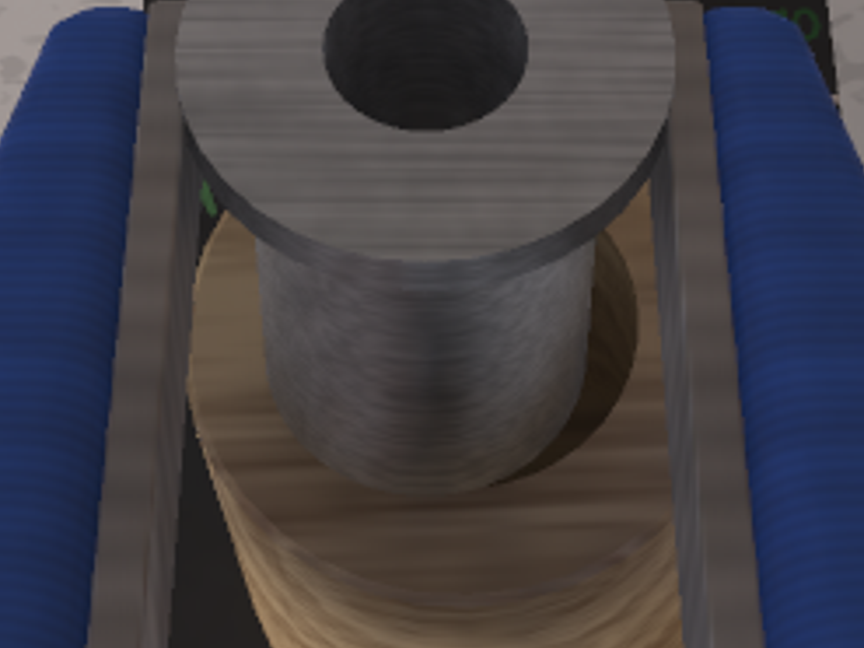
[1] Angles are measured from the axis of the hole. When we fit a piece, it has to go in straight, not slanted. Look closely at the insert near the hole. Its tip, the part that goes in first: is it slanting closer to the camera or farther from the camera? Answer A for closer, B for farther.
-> A
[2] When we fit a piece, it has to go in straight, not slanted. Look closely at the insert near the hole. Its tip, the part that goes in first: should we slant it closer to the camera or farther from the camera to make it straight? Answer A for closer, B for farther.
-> B
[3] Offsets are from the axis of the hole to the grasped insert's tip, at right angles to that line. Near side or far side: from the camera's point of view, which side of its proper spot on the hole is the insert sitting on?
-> Near side
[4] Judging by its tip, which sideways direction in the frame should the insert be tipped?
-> Right
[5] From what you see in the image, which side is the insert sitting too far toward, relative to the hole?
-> The left
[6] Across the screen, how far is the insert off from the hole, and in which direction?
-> 2 mm to the left
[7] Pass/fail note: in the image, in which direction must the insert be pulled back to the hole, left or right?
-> Right
